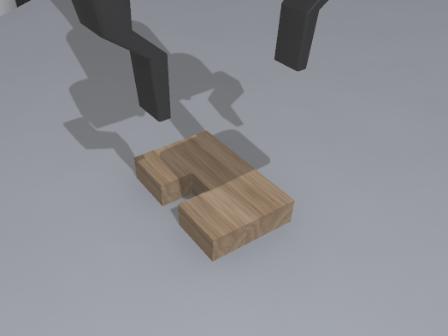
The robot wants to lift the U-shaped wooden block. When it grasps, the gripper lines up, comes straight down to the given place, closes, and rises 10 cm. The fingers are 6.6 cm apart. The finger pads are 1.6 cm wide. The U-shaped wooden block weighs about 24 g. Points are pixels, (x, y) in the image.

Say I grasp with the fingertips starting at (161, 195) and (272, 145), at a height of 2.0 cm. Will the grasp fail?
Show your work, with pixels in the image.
Way in: clear.
Between the pads: nothing. They close 0.7 cm short of it.
Answer: Yes.
